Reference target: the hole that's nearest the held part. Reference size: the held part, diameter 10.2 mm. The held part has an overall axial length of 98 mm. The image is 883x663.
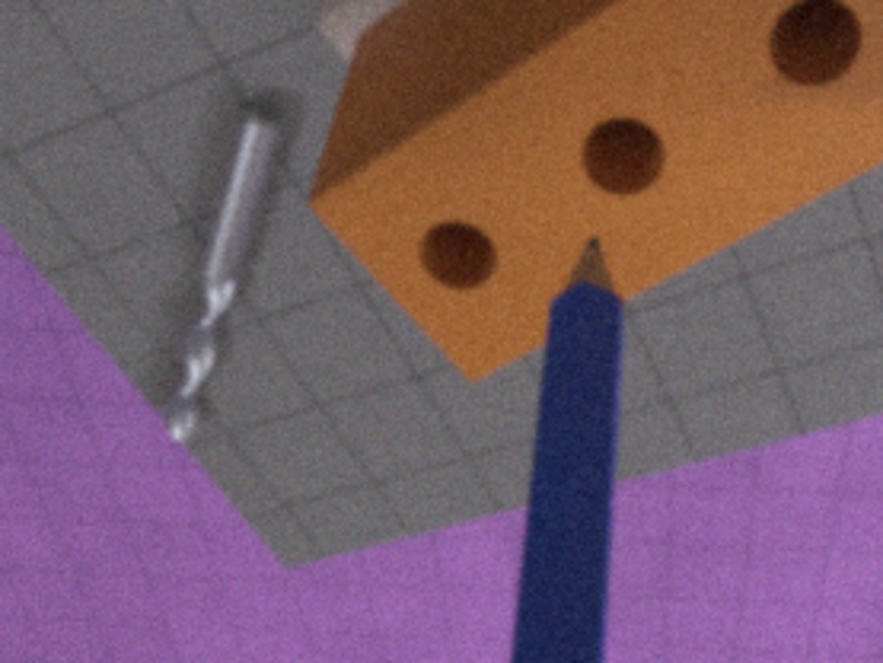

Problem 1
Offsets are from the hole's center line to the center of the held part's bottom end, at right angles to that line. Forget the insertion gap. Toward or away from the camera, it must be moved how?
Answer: Away from the camera

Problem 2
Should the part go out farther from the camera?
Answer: Yes

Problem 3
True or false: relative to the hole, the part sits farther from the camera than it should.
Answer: False

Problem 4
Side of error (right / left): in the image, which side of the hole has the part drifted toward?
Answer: Left

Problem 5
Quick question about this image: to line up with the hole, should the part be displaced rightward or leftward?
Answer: It should be displaced rightward.

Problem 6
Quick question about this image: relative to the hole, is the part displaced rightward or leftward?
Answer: It's displaced leftward.

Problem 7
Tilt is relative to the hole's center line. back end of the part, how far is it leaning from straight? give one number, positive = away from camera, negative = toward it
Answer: -2.1°

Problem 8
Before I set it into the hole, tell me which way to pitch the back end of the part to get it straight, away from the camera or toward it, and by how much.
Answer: Away from the camera by 2.1°

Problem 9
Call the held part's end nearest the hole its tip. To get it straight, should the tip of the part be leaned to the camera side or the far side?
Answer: Lean it 2.1° to the camera side.
